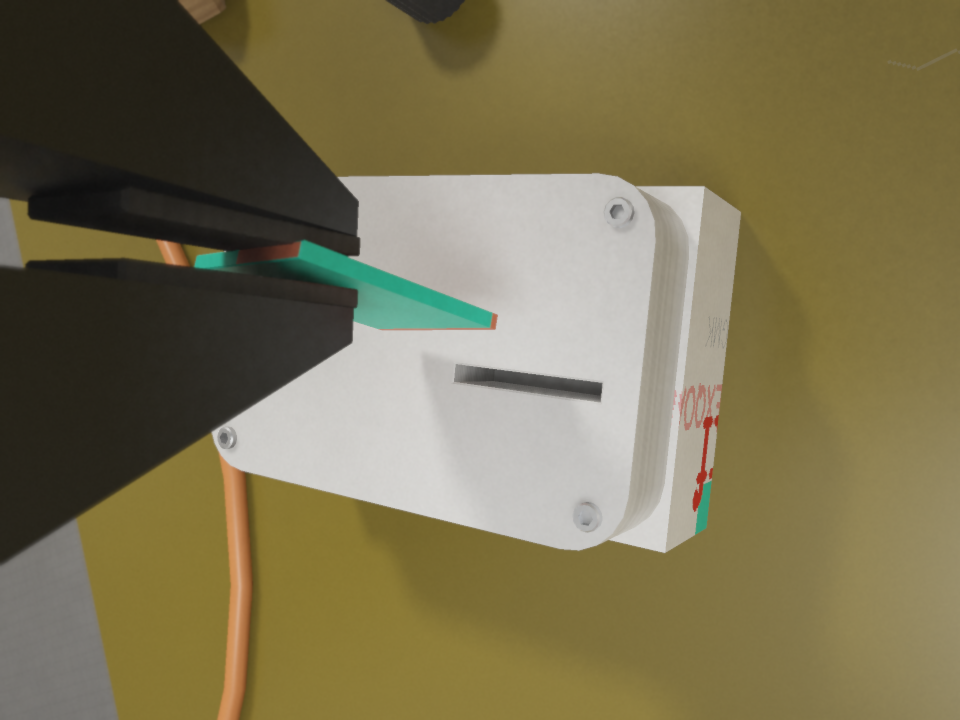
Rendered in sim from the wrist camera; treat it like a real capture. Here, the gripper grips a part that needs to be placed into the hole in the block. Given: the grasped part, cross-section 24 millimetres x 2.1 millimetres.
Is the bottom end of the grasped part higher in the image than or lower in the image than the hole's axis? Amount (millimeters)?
8.1 mm higher
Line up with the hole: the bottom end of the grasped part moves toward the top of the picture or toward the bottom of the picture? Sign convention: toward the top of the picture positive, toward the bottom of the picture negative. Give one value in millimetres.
-8.1
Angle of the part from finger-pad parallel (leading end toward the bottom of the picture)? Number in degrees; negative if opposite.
11
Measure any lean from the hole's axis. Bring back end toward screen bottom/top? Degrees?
Toward screen bottom, 11°
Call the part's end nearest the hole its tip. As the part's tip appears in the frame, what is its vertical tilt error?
Tip tilted down
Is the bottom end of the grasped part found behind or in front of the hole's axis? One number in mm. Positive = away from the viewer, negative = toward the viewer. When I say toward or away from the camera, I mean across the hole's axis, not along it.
9.9
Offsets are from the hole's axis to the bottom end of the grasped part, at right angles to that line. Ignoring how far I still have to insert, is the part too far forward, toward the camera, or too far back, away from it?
It's too far back.
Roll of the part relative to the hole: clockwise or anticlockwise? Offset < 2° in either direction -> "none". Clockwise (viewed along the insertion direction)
anticlockwise
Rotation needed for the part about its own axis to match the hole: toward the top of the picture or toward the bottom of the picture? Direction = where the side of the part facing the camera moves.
down
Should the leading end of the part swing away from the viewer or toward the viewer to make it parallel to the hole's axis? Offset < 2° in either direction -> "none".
away
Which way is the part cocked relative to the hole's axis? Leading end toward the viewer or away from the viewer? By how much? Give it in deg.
13° toward
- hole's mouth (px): [523, 382]
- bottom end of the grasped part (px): [437, 323]
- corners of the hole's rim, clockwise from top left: [454, 363], [602, 382], [600, 402], [452, 381]
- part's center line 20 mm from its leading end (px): [325, 285]
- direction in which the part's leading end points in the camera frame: [0.68, 0.21, 0.70]
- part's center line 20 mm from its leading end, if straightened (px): [347, 315]
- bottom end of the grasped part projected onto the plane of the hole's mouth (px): [468, 326]
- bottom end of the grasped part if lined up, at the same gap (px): [494, 383]
